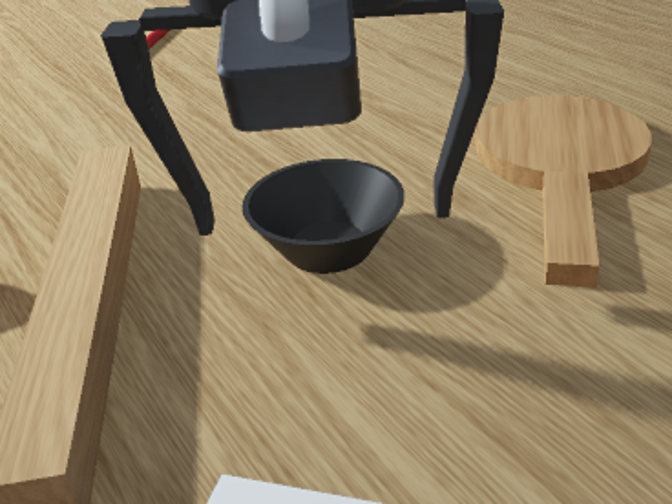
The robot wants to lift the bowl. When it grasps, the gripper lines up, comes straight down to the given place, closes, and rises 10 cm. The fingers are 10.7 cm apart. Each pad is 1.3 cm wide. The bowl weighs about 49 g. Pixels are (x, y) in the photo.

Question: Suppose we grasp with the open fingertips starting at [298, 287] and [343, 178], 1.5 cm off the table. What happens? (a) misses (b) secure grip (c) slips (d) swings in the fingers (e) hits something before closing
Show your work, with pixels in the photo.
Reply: Way in: clear.
The fingers overlap it by 1.8 cm from their tips.
Width at the pads: 8.5 cm
Once gripped, the pads press on it about 15° from head-on.
Weight: about 49 g
Center of mass: [326, 225], 0.2 cm horizontally from the middle of where it's gripped
The pads can hold that.
Answer: b
